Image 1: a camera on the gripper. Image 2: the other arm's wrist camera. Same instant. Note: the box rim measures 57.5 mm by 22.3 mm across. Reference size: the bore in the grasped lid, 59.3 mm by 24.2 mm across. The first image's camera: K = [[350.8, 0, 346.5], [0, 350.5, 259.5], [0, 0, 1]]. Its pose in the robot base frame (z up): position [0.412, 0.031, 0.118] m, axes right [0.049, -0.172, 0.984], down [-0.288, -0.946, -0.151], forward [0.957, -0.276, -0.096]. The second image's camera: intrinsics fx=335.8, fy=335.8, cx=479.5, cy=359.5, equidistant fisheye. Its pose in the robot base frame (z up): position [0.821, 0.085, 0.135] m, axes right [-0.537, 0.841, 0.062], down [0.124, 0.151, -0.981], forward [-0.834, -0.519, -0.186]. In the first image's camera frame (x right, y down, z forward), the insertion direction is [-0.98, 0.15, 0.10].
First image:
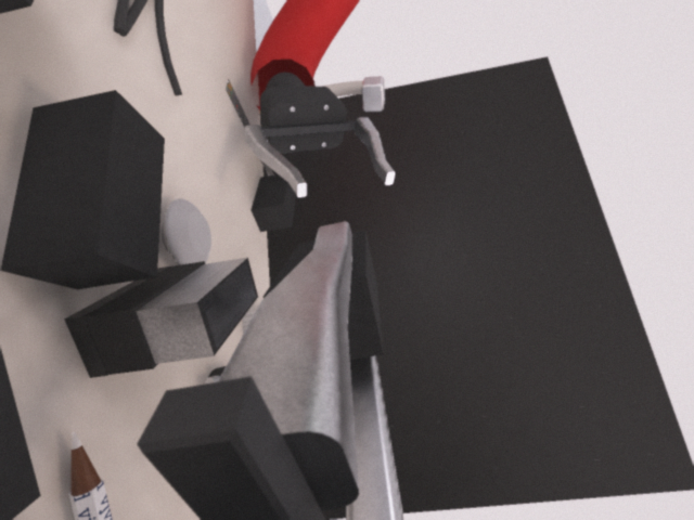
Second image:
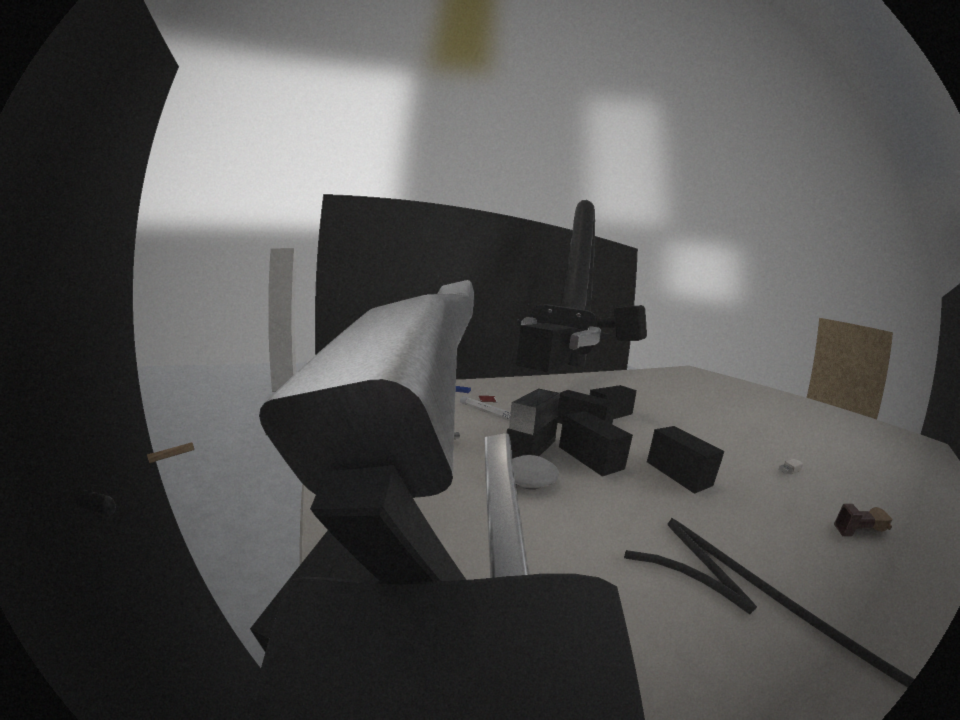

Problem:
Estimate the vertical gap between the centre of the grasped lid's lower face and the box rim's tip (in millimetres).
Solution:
29.2

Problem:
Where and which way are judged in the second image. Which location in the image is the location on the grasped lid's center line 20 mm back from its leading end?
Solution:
(548, 341)

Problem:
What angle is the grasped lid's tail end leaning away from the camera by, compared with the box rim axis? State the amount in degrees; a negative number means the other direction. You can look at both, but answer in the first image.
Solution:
-1

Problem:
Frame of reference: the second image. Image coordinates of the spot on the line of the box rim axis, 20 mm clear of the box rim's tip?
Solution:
(539, 375)

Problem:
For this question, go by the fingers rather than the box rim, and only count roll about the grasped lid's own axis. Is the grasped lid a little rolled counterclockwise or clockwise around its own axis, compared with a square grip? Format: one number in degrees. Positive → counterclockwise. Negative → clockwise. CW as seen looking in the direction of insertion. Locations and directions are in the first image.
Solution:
-12

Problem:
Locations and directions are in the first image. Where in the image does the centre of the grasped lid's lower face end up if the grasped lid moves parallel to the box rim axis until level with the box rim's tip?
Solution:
(226, 305)

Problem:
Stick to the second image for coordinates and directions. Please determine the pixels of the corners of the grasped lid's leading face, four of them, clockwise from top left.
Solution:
(515, 365), (543, 356), (569, 362), (547, 372)

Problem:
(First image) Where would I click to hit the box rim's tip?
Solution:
(233, 299)

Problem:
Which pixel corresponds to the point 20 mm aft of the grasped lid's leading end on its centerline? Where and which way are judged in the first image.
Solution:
(340, 286)

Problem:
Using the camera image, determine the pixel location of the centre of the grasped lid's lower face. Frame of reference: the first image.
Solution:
(293, 295)

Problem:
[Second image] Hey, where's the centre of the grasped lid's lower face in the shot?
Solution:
(545, 363)

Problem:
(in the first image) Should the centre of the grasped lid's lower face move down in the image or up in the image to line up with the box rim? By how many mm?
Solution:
2.3 mm up

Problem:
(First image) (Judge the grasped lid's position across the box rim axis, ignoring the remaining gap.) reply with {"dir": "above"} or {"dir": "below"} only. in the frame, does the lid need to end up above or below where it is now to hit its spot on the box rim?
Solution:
{"dir": "above"}

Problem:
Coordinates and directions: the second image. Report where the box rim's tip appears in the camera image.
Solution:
(537, 397)

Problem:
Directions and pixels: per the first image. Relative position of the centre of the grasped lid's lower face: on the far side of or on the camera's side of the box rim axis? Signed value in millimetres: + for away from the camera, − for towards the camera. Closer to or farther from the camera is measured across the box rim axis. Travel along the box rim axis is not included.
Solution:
-8.2

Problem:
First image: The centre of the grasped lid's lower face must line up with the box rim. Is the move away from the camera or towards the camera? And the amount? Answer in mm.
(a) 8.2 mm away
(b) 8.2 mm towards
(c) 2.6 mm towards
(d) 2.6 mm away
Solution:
a

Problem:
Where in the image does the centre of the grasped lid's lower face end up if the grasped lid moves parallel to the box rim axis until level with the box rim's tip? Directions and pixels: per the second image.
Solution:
(541, 395)

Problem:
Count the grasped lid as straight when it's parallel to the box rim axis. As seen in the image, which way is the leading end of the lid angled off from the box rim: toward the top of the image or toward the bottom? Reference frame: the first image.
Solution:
bottom

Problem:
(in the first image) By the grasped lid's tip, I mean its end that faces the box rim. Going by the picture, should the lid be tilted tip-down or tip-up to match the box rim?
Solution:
tip-up

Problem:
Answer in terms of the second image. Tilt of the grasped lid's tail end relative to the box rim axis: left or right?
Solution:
Right

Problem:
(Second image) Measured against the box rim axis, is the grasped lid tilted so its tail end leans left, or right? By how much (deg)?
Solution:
3° right
